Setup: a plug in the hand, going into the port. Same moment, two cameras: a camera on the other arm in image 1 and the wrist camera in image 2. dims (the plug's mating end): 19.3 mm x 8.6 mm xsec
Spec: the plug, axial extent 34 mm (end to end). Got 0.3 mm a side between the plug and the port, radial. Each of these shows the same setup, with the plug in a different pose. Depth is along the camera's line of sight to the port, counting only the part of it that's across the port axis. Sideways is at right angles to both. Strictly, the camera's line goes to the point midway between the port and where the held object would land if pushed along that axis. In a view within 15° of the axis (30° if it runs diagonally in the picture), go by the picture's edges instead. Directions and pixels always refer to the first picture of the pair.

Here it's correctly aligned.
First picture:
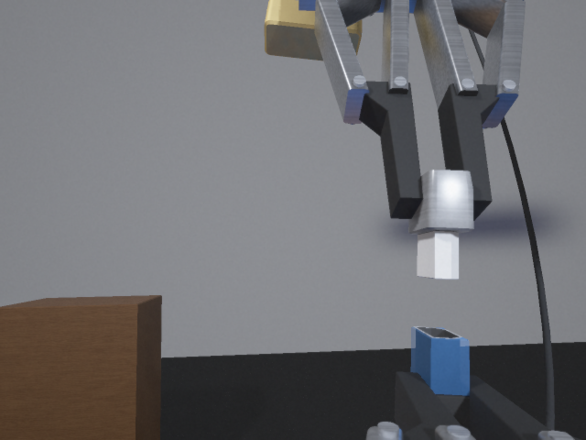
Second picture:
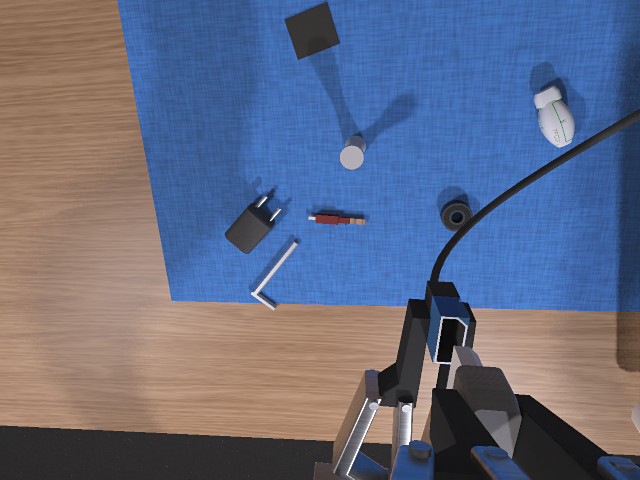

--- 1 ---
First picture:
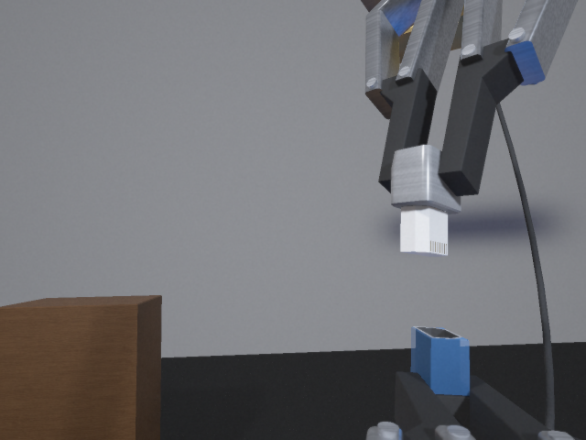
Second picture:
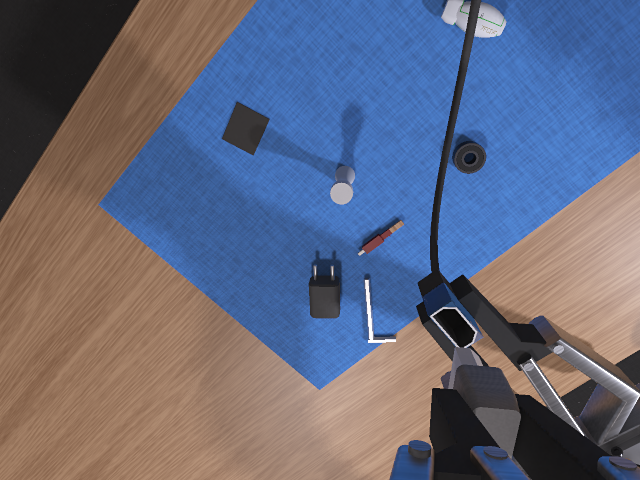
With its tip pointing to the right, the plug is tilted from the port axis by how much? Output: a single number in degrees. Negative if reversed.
0
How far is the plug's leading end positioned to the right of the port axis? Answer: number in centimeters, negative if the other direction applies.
-0.4
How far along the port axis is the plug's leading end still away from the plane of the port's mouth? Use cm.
2.6 cm

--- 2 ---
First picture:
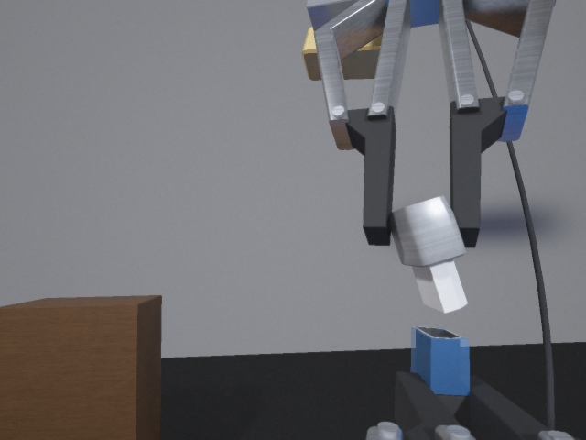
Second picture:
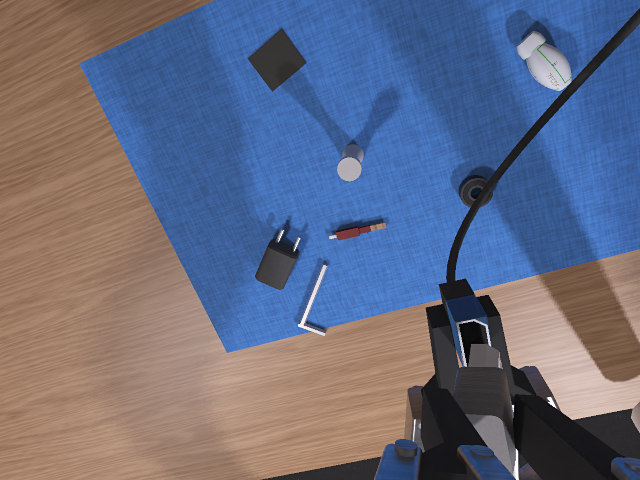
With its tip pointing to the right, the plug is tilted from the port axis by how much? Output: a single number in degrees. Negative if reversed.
17
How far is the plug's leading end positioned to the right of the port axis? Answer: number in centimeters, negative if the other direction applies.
0.3
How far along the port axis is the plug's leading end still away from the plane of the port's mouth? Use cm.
0.9 cm

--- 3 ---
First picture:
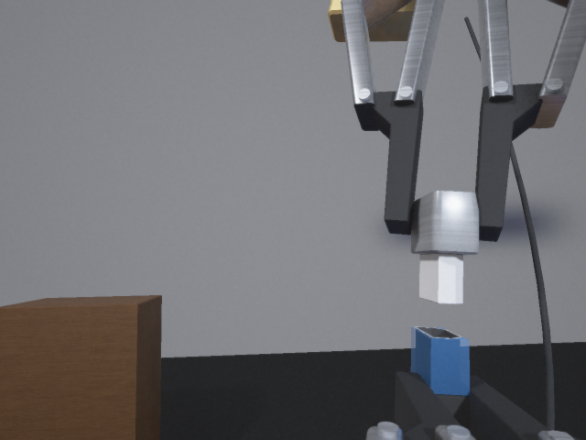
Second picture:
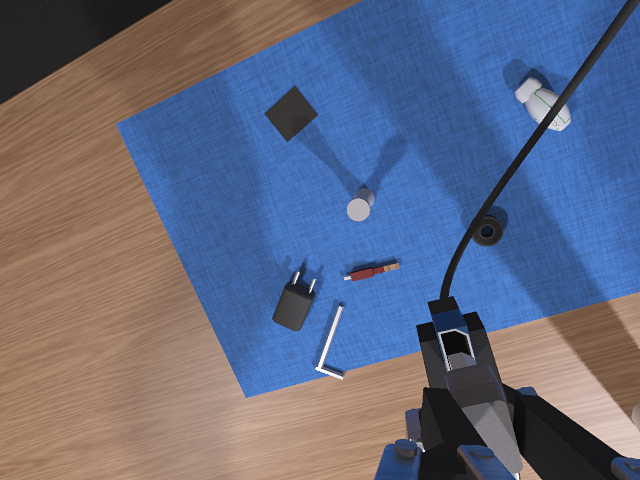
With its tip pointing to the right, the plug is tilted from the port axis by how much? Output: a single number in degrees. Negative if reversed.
-1
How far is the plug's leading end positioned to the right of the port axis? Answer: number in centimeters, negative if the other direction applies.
0.1
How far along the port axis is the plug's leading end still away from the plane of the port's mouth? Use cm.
1.1 cm

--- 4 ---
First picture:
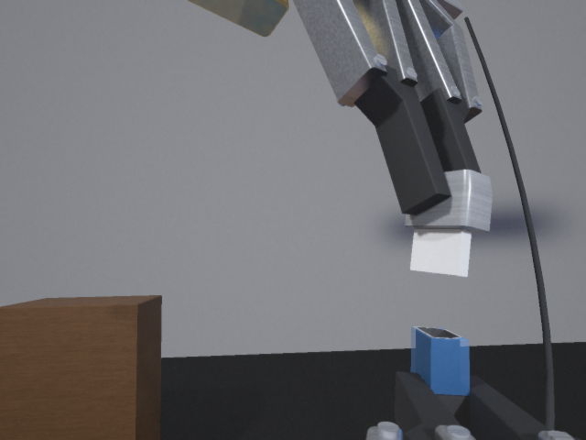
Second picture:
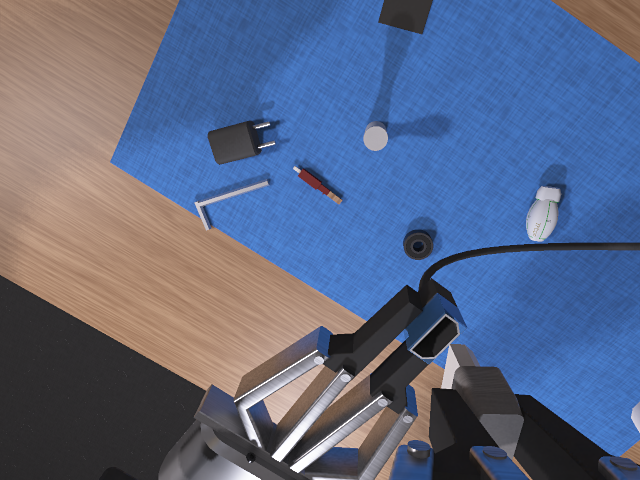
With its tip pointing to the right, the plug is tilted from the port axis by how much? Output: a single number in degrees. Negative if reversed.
-5
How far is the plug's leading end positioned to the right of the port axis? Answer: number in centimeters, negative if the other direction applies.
0.1
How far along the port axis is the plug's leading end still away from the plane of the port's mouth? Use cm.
1.9 cm
